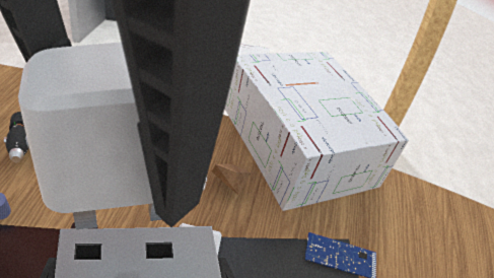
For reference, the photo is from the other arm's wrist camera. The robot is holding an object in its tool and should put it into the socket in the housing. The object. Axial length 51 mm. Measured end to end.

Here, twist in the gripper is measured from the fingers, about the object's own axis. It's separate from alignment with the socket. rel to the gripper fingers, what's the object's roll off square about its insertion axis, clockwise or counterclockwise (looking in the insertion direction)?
clockwise
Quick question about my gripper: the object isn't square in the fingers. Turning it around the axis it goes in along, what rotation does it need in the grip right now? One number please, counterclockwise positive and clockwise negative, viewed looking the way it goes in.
31.7°
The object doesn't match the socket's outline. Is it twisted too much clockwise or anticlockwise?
anticlockwise
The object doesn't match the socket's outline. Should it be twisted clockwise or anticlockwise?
clockwise
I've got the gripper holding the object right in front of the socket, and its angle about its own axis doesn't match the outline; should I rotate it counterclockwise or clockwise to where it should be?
Rotate it 7.3° clockwise.
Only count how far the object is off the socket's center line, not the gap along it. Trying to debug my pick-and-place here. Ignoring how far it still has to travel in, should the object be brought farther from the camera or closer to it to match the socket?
Closer
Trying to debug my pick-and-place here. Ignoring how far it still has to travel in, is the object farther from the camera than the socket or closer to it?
Farther
